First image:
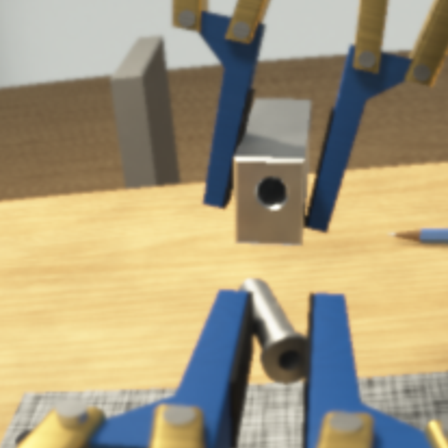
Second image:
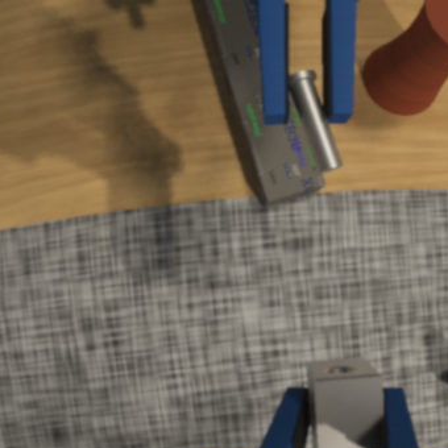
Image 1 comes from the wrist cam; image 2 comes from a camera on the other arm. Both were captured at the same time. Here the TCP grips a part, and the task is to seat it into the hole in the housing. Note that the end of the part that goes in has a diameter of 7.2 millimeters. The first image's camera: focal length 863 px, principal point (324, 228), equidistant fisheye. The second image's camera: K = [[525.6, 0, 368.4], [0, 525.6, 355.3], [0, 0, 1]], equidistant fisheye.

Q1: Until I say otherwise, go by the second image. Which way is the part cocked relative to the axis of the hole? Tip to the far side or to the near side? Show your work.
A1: If it were straight, the part would be seen about 99° from end-on
It's seen about 95° from end-on
Its tail end leans 99 - 95 = 4° to the near side, so its tip points to the far side
=> far side

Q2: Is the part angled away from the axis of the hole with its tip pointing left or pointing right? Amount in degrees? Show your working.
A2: Tip at (331, 169)
20 mm back along its center line: (308, 104)
If it were straight, that would be at (329, 101)
The difference has a component of 21.1 px left
At about 3.6 px/mm, that's 21.1 / 3.6 = 5.9 mm
Its tail end leans asin(5.9 / 20) = 17° that way, so its tip points right
=> right, 17°

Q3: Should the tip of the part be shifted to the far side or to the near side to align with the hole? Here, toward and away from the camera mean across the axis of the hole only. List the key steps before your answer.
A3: The second image: tip at (331, 169), hole at (340, 369)
The first image: tip at (253, 294), hole at (272, 192)
Let g be the gap along the axis, d the offset away from the second image's camera, and s the offset to the right in the second image
s ≈ -0.3 mm
In the second image it looks 55.0 mm out along the axis: 0.98 g + 0.22 d = 55.0
In the first image it looks 20.9 mm out along the axis: 0.34 g + 0.94 d + 0.05 s = 20.9
Solving: g = 55.6 mm, d = 2.1 mm
=> near side
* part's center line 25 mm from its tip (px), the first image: (284, 350)
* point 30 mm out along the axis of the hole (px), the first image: (263, 236)
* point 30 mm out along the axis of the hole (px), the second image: (335, 261)
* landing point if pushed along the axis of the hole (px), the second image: (339, 368)
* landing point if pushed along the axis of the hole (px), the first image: (272, 200)

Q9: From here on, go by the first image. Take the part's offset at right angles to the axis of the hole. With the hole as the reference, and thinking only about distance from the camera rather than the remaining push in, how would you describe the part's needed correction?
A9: Closer to the camera
